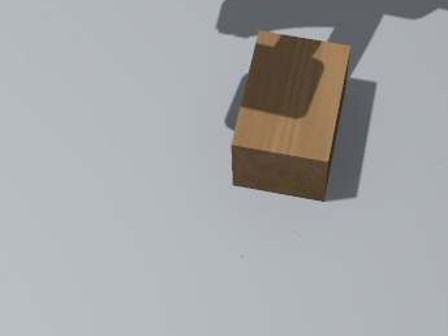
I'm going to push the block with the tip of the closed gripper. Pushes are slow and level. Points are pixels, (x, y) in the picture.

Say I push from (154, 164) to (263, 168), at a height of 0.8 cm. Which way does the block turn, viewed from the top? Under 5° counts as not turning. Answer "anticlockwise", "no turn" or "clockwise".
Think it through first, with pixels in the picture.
In the picture, it goes mostly right.
The center of mass is at (291, 116). Projected to the push's height, it's at (290, 128).
The push's line passes below the center of mass.
Pushing right, below the center of mass, turns it counterclockwise.
Answer: anticlockwise
